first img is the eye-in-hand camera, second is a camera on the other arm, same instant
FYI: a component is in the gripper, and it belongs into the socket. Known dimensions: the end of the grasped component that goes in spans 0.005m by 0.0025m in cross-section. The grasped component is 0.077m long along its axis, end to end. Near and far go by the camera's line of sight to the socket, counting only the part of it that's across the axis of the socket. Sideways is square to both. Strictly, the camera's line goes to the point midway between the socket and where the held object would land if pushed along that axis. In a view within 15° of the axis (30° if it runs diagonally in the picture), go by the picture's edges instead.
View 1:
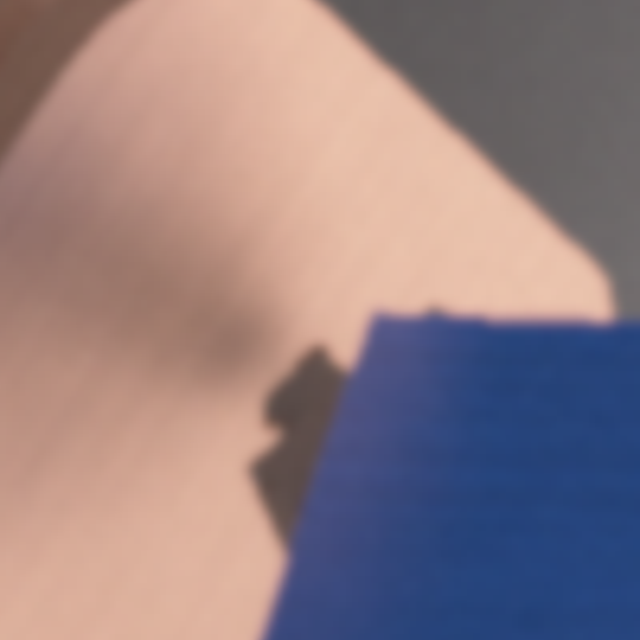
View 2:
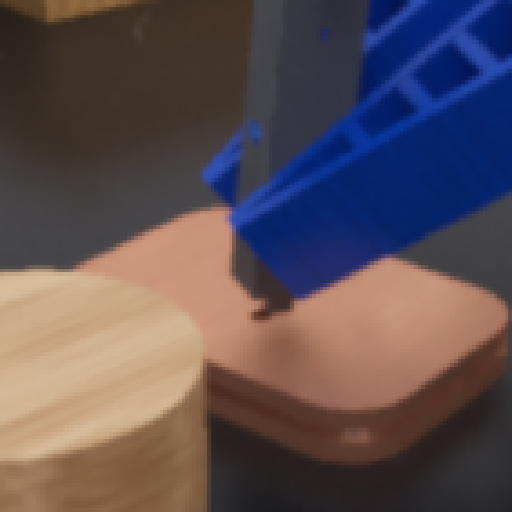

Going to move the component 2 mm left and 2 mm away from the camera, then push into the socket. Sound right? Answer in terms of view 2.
Not yet. Swing the component's back end 5° left and 4° away from the camera, pivoting on its tip. Turn it 25° counterclockwise, as seen from its back end. Then make that move, and slide it straight in.
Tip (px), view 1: (295, 386)
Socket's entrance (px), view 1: (296, 388)
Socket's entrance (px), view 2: (265, 312)
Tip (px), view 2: (278, 309)
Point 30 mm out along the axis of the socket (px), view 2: (265, 127)
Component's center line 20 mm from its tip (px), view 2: (291, 191)
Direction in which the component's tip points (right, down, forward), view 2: [-0.10, 0.89, 0.44]
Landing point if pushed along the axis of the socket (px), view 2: (278, 318)
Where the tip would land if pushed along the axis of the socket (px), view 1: (275, 373)
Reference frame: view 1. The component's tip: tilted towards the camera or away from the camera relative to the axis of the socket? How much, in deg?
6° away
